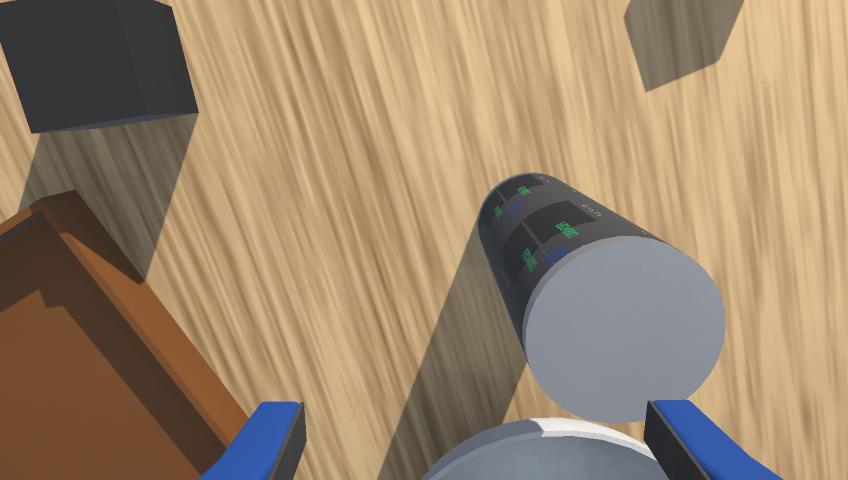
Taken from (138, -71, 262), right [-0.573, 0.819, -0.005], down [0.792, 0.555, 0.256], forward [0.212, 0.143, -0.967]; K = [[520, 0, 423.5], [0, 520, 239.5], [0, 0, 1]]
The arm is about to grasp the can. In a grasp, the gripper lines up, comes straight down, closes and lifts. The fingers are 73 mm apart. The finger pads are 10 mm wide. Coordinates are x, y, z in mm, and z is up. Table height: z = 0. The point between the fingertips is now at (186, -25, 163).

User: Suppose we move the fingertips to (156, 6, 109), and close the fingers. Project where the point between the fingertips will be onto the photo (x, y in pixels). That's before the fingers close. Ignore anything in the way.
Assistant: (597, 298)

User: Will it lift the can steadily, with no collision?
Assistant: Yes
